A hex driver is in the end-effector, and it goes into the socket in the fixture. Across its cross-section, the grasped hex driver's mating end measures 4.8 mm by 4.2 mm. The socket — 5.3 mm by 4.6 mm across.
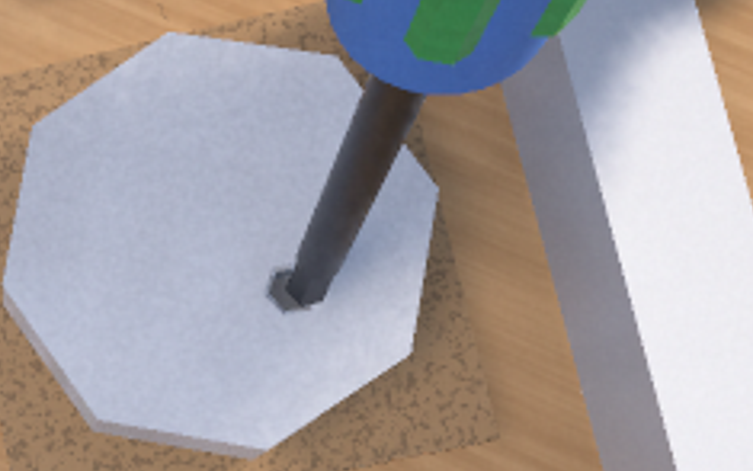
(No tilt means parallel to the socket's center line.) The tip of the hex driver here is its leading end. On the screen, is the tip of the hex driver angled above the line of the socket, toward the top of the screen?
No
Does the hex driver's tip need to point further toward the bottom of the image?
No
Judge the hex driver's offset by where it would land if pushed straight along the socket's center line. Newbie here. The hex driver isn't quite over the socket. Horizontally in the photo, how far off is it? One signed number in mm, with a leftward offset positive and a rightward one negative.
-1 mm
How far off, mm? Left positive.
-1 mm
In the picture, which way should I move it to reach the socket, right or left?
left
